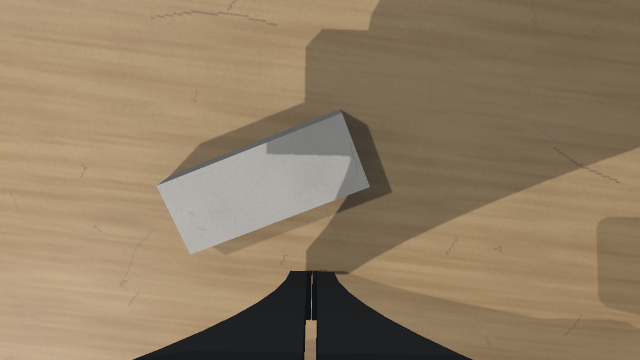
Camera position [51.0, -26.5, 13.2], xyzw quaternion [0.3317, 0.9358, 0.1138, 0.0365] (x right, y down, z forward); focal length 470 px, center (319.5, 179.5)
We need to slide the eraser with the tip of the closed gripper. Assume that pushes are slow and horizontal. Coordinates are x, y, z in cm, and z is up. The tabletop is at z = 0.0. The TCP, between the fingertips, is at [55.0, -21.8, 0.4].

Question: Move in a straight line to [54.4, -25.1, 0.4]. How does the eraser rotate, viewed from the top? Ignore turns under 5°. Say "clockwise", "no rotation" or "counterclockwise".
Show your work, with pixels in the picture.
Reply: The push goes from [311, 281] to [254, 185].
In the picture, it goes mostly up.
The center of mass is at [265, 181].
The push's line passes left of the center of mass.
Pushing up, left of the center of mass, turns it clockwise.
Answer: clockwise
